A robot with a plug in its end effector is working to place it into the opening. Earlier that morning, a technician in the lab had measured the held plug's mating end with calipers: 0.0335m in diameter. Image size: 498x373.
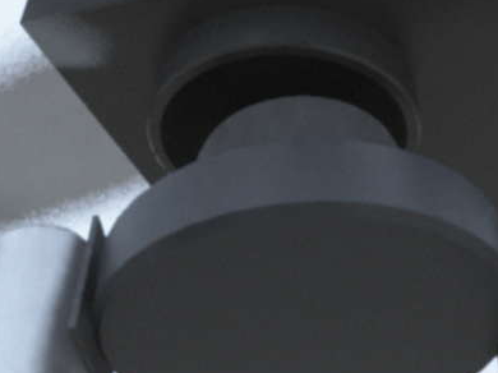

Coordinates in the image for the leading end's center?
(298, 167)
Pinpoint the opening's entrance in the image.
(284, 141)
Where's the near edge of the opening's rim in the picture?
(284, 54)
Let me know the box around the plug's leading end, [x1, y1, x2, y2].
[199, 96, 395, 227]
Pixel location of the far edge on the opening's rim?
(283, 209)
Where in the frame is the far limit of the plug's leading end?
(297, 226)
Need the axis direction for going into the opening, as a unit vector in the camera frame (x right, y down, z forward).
[0.00, -0.78, 0.63]
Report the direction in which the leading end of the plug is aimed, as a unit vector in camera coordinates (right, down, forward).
[-0.06, -0.72, 0.69]
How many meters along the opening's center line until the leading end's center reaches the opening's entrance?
0.005 m
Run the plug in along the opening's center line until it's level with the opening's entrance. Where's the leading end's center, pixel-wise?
(298, 135)
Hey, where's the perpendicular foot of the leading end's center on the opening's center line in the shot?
(283, 173)
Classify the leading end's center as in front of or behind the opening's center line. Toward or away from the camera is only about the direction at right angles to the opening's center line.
in front
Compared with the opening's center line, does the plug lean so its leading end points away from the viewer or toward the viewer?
away
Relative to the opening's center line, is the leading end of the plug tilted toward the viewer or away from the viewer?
away
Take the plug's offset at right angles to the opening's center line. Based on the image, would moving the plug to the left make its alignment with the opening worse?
No
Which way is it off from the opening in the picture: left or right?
Right
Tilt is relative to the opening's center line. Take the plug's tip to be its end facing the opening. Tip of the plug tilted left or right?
Left
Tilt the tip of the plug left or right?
Right
